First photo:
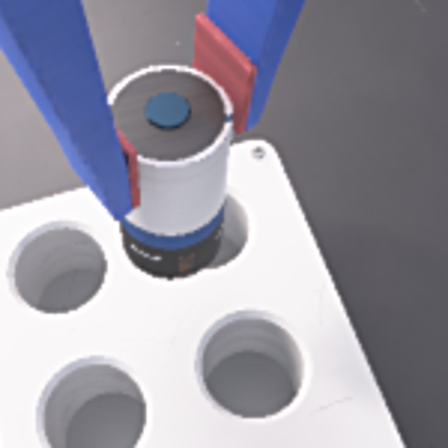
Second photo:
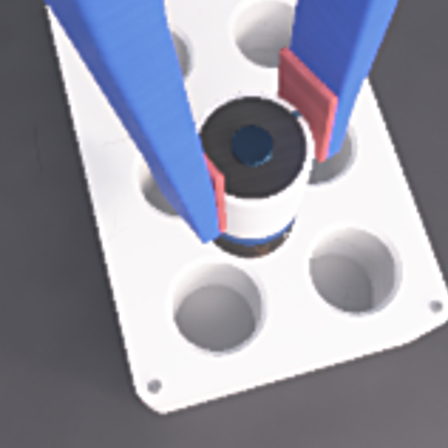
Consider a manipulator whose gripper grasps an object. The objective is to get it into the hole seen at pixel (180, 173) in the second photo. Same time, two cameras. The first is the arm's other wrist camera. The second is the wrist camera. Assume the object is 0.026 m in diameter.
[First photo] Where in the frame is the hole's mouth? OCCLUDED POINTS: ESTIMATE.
(252, 364)
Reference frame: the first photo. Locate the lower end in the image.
(171, 235)
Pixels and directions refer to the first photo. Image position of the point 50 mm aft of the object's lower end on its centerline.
(167, 112)
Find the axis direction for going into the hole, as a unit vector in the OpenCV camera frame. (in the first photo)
[0.07, 0.48, 0.87]
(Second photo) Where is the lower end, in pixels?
(248, 214)
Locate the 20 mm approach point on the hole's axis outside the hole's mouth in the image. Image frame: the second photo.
(179, 148)
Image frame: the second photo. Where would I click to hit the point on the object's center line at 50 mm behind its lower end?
(252, 147)
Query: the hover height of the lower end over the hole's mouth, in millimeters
32.1 mm
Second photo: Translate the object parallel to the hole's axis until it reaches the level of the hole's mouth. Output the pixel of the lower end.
(242, 246)
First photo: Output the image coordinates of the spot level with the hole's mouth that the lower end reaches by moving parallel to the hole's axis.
(178, 283)
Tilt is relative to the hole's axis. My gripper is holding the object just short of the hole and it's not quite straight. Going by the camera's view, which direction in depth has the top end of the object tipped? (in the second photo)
Toward the camera
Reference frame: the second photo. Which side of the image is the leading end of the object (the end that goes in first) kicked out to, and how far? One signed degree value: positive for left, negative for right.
-3°
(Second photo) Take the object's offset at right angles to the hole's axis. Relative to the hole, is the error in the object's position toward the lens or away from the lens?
Toward the lens
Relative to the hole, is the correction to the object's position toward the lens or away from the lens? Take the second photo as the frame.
Away from the lens
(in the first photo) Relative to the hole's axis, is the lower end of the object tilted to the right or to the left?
left
